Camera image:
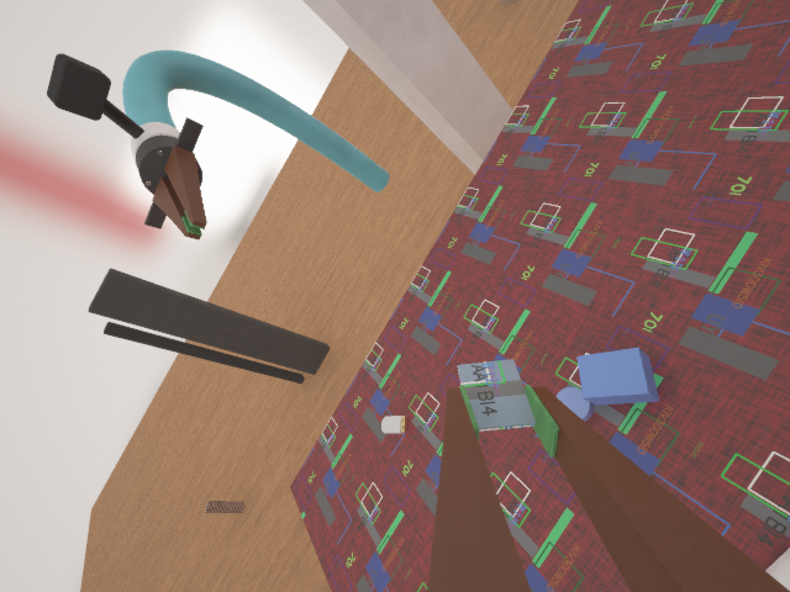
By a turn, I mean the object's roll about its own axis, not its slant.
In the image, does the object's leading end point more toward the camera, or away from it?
away

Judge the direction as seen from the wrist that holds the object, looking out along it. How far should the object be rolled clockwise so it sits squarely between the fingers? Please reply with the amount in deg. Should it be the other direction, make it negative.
8
